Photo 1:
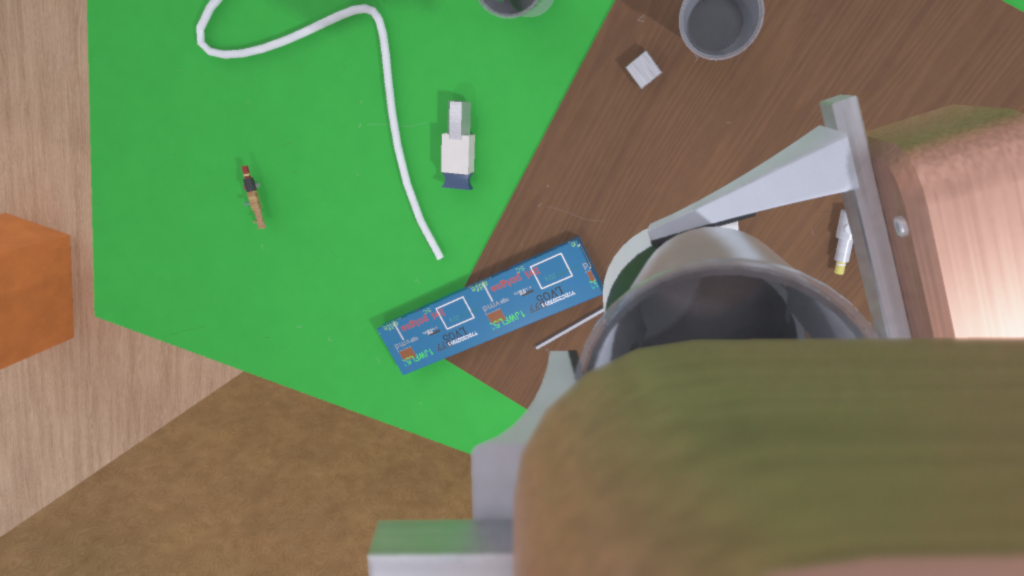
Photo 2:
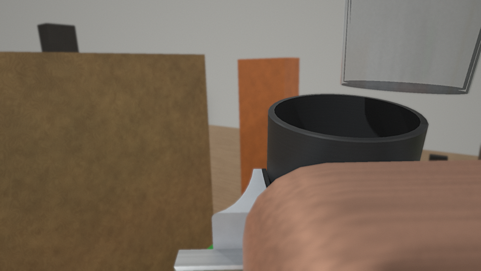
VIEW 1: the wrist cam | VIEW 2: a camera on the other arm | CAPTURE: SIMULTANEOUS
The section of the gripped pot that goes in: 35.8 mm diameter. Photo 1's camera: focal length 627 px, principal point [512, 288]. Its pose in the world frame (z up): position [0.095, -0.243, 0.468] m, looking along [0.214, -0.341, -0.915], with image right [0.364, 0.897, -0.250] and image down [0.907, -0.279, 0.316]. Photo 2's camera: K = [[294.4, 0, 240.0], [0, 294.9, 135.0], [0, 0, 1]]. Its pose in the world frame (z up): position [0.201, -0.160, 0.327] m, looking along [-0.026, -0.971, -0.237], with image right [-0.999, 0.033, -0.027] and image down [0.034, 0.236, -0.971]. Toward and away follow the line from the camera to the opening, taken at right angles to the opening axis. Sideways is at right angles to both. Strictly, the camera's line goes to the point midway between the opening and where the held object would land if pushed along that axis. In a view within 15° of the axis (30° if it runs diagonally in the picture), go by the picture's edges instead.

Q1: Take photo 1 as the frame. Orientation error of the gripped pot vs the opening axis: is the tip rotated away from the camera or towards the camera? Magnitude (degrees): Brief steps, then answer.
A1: If it were straight, the gripped pot would be seen about 20° from end-on
It's seen about 16° from end-on
Its back end leans 20 - 16 = 4° towards the camera, so its tip points away from the camera
=> Away, 4 degrees

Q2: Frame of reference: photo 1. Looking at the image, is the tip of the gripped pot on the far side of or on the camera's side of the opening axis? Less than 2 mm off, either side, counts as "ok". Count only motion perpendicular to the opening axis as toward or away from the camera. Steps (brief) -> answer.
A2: Photo 1: tip at [711, 300], opening at [704, 349]
Photo 2: tip at [399, 87], opening at [342, 111]
Let g be the gap along the axis, d the offset away from photo 1's camera, and s the offset to the right in photo 1
s ≈ 7.3 mm
In photo 1 it looks -10.1 mm out along the axis: 0.39 g + 0.92 d - 0.05 s = -10.1
In photo 2 it looks 9.0 mm out along the axis: 0.96 g - 0.15 d - 0.25 s = 9.0
Solving: g = 9.0 mm, d = -14.4 mm
=> Camera's side

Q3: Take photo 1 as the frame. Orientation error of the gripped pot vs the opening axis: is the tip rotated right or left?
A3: Right

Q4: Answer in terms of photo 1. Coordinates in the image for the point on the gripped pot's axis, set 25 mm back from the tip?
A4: [715, 333]

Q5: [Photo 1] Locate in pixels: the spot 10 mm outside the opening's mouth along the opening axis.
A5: [712, 363]

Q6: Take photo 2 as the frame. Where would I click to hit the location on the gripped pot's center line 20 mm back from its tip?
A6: [410, 20]

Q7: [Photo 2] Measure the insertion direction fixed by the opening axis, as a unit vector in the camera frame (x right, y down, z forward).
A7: [0.02, 0.93, 0.38]

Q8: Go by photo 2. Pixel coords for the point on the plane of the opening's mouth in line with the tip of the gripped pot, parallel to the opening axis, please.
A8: [393, 114]

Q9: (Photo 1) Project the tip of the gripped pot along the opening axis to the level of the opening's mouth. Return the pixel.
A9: [704, 290]
